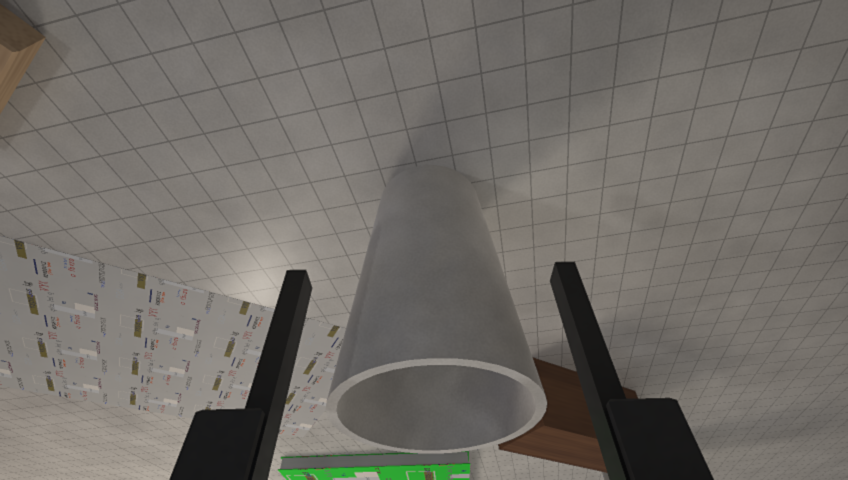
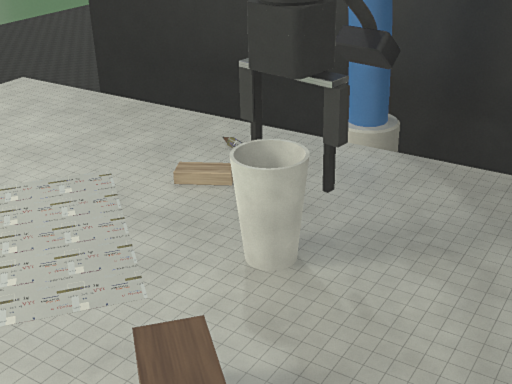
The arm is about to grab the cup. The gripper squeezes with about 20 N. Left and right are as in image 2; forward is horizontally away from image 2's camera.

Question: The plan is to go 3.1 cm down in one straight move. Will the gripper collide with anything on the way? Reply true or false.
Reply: false
